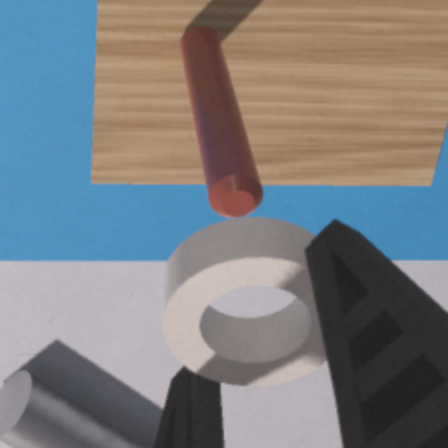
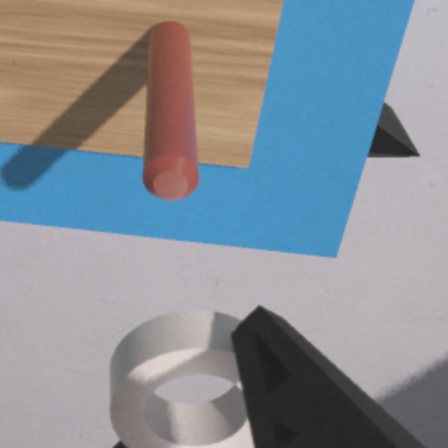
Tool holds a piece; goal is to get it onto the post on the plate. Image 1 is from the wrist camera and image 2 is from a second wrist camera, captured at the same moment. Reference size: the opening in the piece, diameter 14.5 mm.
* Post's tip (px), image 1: (237, 203)
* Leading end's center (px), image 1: (250, 281)
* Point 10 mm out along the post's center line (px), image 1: (247, 244)
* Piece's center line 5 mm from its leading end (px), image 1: (253, 311)
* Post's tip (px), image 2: (170, 185)
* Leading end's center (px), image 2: (191, 369)
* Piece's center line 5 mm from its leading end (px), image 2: (195, 398)
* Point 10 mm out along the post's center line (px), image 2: (170, 222)
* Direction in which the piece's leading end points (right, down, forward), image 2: [0.01, -0.45, 0.89]
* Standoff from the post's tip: 28.8 mm
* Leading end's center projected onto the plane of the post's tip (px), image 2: (186, 237)
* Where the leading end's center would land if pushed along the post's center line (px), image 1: (220, 151)
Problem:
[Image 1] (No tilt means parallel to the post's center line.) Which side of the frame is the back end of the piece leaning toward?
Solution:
Left
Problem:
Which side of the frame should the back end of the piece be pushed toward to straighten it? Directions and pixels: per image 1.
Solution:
Right
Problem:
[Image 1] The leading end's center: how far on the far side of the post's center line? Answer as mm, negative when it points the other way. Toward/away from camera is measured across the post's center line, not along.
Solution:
-12.1
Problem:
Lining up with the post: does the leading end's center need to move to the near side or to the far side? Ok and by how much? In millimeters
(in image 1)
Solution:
12.1 mm to the far side
